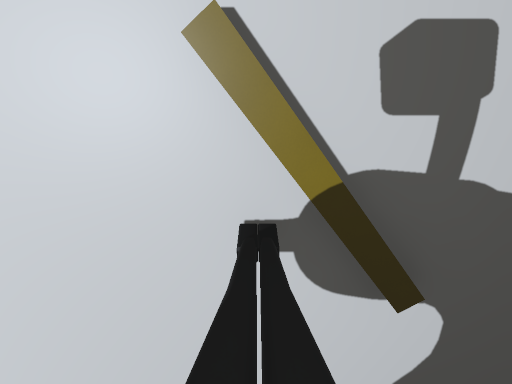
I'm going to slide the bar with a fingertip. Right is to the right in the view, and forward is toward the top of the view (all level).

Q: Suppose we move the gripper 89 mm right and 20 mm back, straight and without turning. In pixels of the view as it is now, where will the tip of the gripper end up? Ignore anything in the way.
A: (417, 260)

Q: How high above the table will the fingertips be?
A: 4 mm

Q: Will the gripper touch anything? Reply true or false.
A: true
